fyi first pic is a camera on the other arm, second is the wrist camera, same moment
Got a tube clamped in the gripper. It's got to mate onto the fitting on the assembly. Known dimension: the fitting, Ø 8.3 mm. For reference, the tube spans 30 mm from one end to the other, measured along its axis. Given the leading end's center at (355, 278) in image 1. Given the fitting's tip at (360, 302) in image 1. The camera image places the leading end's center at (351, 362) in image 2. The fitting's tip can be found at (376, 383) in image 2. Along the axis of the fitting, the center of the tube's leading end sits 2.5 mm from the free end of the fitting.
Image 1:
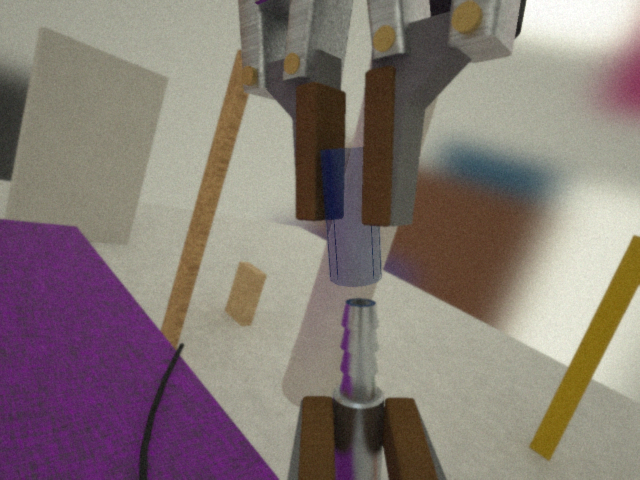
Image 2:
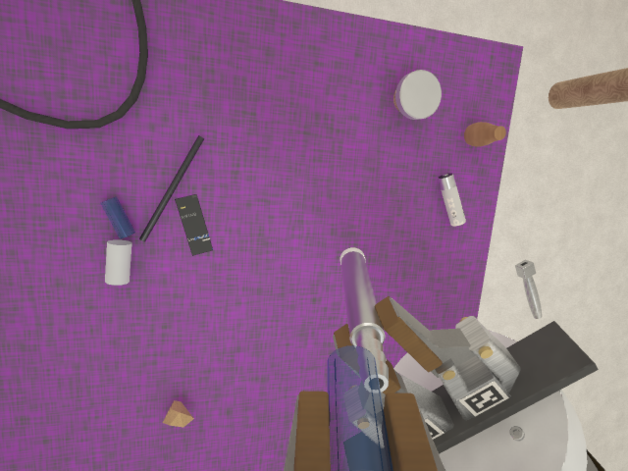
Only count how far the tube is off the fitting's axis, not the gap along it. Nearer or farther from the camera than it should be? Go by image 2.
nearer
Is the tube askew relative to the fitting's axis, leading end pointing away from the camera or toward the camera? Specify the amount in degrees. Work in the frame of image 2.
toward, 8 deg
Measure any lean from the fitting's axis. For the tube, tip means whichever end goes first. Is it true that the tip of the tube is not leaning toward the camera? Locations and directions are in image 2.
No
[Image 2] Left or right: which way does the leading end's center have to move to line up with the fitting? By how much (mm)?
right, 5.6 mm
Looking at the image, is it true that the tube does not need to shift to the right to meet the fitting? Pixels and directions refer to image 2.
No
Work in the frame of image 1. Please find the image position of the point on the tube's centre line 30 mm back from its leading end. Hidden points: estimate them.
(348, 149)
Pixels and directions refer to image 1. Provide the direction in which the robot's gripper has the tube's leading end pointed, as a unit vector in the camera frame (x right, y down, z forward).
[0.07, 0.97, 0.23]
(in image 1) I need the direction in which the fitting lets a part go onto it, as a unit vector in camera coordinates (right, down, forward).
[-0.01, 0.99, 0.13]
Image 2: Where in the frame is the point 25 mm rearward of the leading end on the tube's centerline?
(359, 460)
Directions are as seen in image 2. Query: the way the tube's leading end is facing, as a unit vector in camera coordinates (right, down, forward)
[0.02, -0.48, 0.88]
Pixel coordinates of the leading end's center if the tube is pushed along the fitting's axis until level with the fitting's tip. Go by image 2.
(350, 356)
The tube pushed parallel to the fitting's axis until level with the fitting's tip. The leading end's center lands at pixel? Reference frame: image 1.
(355, 288)
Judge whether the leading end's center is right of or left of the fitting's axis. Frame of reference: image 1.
left
